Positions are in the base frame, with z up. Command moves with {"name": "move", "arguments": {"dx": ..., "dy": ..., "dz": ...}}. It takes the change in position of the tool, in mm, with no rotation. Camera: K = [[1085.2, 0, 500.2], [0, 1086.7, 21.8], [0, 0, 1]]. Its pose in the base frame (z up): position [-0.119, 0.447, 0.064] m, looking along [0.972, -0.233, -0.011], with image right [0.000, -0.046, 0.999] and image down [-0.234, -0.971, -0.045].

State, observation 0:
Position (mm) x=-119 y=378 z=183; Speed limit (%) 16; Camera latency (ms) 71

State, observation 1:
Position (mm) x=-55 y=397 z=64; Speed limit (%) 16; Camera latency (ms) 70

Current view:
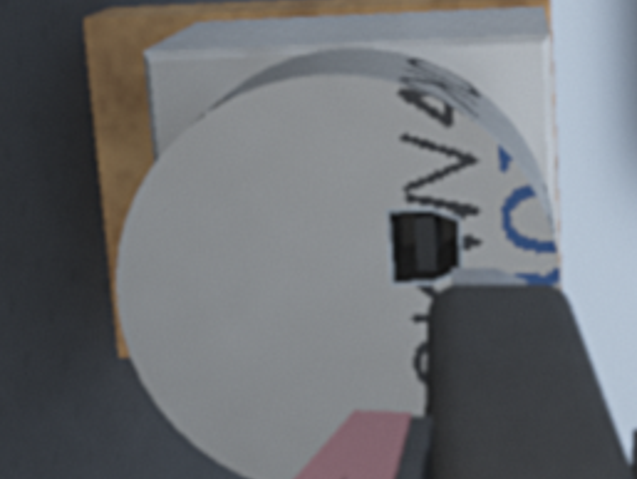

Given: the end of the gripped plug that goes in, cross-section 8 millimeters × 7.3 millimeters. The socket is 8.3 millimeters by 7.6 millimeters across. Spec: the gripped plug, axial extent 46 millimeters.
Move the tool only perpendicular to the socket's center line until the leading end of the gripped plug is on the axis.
{"name": "move", "arguments": {"dx": 0, "dy": 1, "dz": -7}}
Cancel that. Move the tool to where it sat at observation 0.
{"name": "move", "arguments": {"dx": -64, "dy": -19, "dz": 119}}
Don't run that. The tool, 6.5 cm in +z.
{"name": "move", "arguments": {"dx": 0, "dy": 0, "dz": 65}}
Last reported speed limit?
16%
